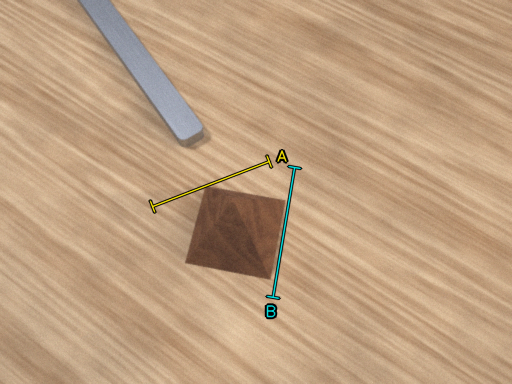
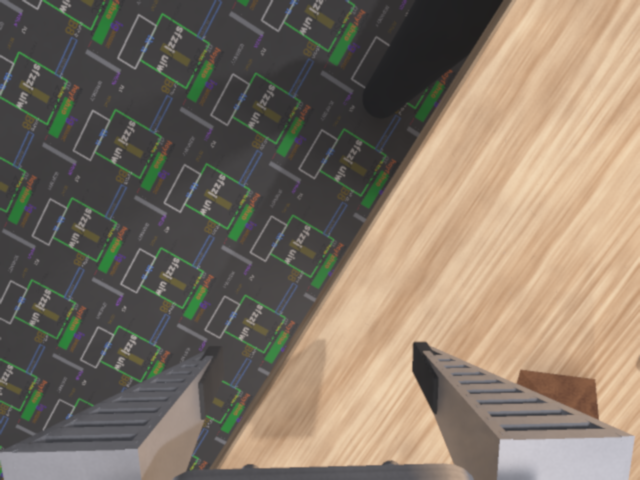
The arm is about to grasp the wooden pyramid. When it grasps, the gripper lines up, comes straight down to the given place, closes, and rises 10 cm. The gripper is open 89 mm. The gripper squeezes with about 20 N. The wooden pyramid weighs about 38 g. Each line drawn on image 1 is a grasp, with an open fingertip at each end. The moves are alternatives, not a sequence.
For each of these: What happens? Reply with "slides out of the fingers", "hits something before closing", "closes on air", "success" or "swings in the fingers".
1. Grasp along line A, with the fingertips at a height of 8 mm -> slides out of the fingers
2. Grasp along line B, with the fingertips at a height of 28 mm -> closes on air
